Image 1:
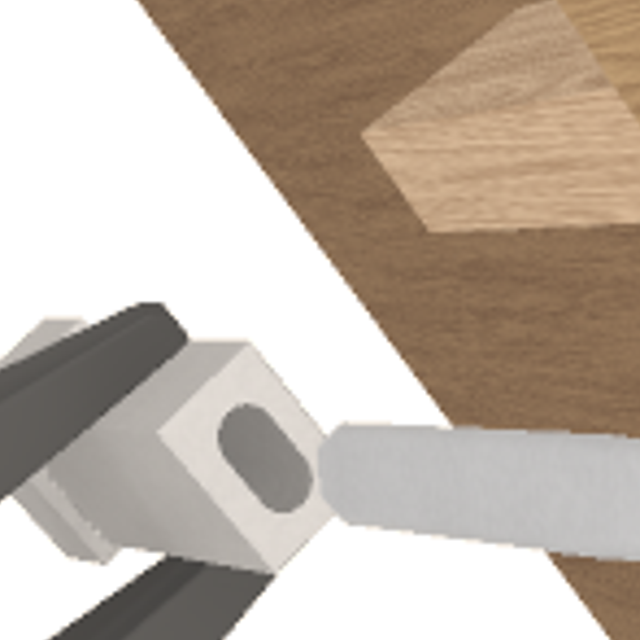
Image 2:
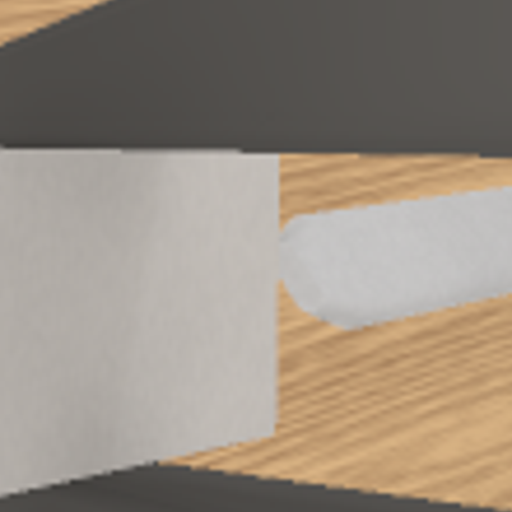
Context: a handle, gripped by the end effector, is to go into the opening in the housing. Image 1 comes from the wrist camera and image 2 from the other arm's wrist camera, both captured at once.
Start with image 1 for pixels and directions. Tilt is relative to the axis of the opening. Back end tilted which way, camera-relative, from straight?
Toward the camera.

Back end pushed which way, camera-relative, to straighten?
Away from the camera.

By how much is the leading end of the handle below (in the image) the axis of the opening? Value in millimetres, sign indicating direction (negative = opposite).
+0.5

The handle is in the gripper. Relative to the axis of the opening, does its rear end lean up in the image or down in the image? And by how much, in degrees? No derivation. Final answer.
0.2° up

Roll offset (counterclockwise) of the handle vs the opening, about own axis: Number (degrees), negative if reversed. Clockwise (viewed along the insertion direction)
-36.6

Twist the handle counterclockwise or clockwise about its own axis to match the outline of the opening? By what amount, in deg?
36.6° counterclockwise
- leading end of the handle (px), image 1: (329,471)
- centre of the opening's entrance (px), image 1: (265,458)
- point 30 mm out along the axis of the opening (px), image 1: (447,476)
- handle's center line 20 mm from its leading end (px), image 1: (446,482)
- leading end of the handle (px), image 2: (296,277)
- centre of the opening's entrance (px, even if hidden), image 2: (191,287)
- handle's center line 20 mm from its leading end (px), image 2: (430,253)
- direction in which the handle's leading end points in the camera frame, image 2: [-0.62, 0.09, -0.78]
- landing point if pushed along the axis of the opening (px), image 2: (202,287)
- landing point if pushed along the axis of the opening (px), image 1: (259,464)
